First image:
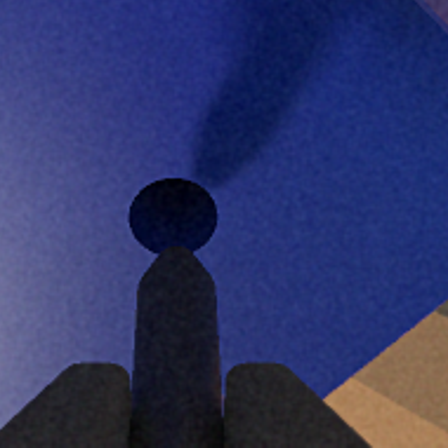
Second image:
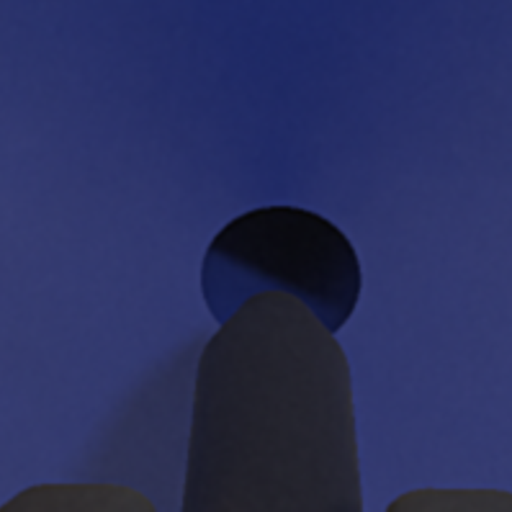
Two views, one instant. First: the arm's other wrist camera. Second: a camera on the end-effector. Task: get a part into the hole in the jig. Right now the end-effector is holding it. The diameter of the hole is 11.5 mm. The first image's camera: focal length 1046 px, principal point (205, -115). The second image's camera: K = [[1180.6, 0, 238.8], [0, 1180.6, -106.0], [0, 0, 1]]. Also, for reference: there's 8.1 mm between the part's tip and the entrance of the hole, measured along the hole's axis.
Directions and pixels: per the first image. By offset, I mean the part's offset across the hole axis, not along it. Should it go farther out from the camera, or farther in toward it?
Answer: Farther in toward the camera, 1.4 mm.
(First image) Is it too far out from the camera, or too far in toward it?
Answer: Too far out from the camera, 1.4 mm.
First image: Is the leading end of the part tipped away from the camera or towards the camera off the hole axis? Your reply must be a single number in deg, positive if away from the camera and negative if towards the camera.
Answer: 0
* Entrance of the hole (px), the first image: (173, 217)
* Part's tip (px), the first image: (176, 264)
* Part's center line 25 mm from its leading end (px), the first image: (176, 416)
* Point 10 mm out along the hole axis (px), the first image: (173, 264)
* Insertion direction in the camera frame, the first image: [-0.03, -0.25, 0.97]
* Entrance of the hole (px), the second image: (280, 279)
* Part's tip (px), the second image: (274, 326)
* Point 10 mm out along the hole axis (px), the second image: (280, 364)
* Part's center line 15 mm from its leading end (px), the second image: (272, 491)
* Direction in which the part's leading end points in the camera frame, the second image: [0.03, -0.22, 0.98]
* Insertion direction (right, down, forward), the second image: [0.03, -0.22, 0.98]
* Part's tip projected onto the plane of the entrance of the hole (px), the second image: (274, 261)
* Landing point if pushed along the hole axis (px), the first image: (176, 227)
